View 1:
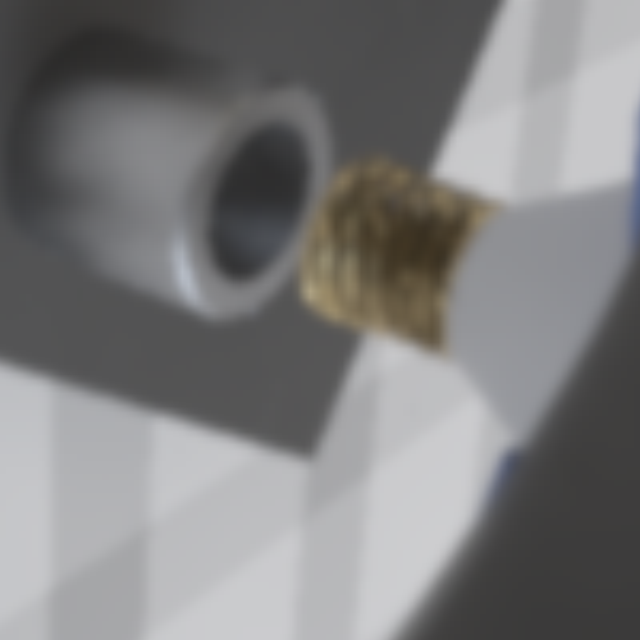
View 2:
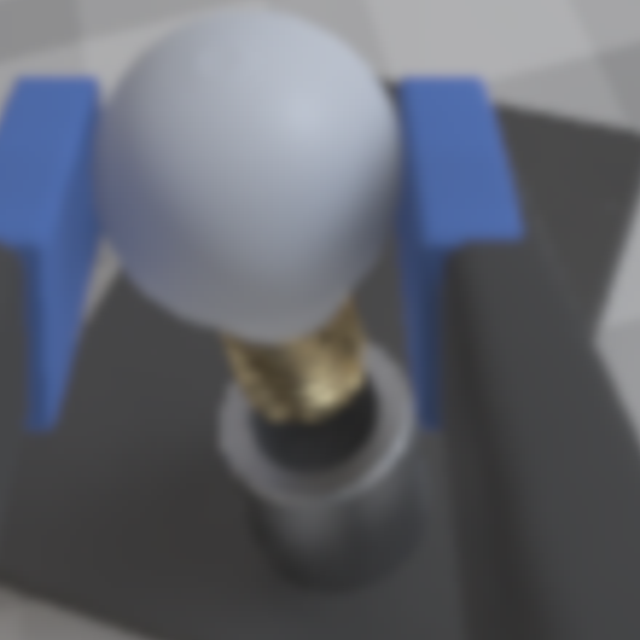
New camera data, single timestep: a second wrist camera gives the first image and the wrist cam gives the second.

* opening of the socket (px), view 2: [313, 411]
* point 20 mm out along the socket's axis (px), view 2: [277, 276]
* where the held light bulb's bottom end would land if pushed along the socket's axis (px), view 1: [260, 203]
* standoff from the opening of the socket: 7.5 mm
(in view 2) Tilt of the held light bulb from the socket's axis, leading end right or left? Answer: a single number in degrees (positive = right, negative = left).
0
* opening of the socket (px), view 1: [261, 202]
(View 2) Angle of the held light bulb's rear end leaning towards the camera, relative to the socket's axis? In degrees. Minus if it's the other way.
0
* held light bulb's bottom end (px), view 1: [347, 234]
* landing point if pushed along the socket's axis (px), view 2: [314, 411]
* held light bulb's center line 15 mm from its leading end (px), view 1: [531, 301]
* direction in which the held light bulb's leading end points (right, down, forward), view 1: [-0.89, -0.31, 0.33]
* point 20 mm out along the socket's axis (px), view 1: [500, 289]
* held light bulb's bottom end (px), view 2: [301, 364]
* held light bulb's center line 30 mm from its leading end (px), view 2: [240, 139]
